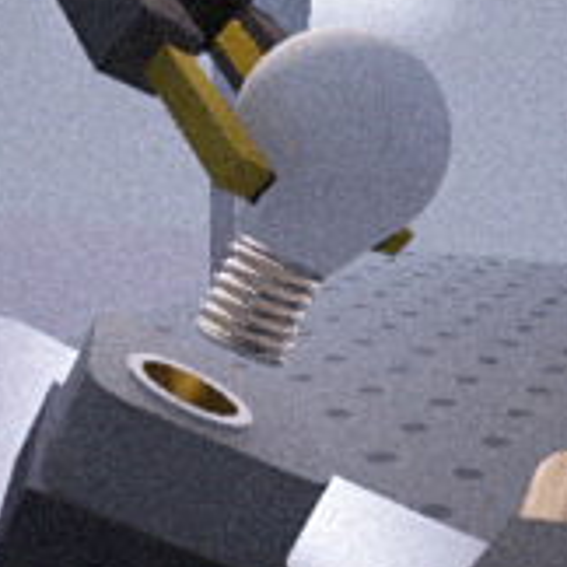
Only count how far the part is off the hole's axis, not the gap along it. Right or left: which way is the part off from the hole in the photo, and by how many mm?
Right, 5.3 mm
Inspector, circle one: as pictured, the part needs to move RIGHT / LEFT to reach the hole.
Left
